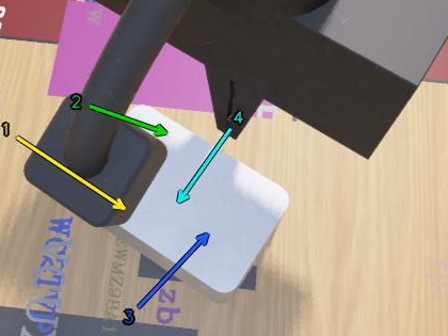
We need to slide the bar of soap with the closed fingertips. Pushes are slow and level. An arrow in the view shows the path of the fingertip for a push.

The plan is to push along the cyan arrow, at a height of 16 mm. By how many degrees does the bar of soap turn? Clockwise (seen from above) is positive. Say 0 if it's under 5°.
0
